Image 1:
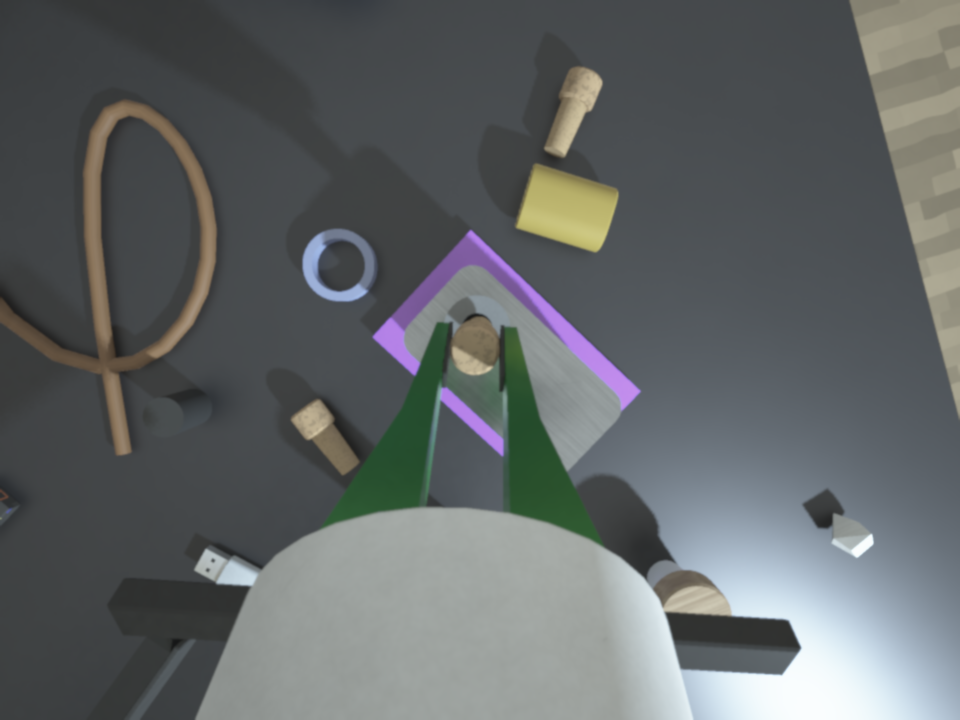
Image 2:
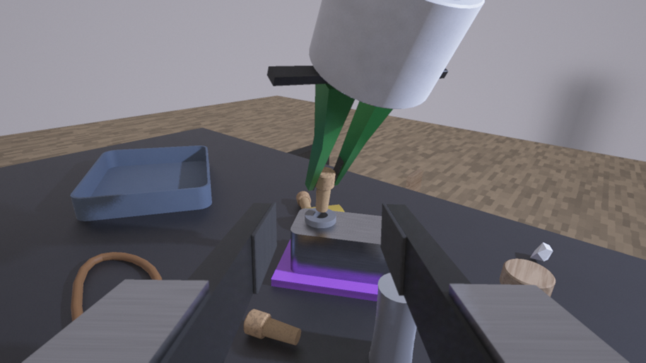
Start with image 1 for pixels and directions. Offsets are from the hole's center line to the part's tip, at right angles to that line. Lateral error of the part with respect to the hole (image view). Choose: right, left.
Right
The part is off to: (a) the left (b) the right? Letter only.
b
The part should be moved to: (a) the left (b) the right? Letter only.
a
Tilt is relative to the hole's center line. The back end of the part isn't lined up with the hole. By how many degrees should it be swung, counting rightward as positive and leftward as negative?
+3°
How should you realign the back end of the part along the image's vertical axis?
Tilt it up
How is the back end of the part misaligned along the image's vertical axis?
Tilted down
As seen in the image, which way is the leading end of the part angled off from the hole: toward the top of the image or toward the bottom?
top
